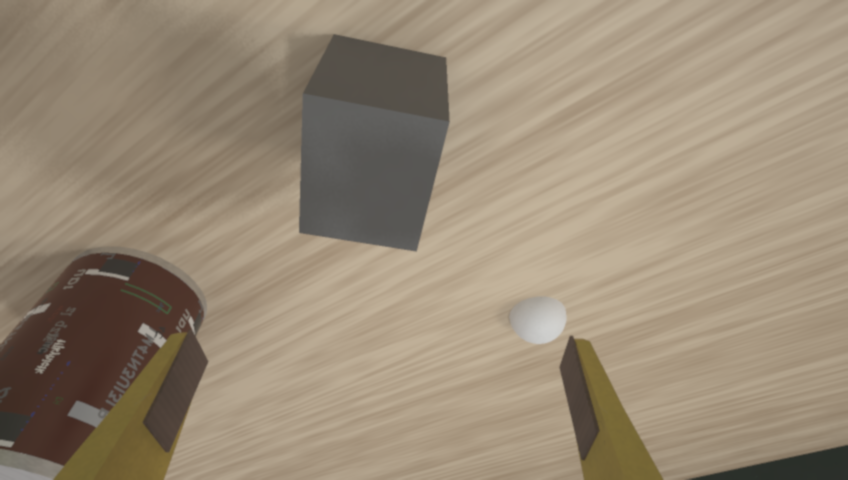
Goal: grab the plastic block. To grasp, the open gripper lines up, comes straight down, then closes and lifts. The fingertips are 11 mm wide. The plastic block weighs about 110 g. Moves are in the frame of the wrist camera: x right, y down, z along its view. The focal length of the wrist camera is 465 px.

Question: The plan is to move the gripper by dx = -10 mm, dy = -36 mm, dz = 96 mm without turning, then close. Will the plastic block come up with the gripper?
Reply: No

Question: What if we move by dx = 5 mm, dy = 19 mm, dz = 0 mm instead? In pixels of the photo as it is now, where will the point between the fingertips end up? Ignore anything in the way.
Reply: (407, 437)

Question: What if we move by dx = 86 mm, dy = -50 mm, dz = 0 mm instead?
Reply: (782, 114)

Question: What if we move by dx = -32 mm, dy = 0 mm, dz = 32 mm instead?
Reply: (279, 322)

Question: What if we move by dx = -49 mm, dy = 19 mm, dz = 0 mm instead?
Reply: (154, 435)

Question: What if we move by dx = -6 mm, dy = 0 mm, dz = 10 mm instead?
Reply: (360, 338)

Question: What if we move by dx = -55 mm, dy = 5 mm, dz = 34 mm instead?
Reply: (203, 339)
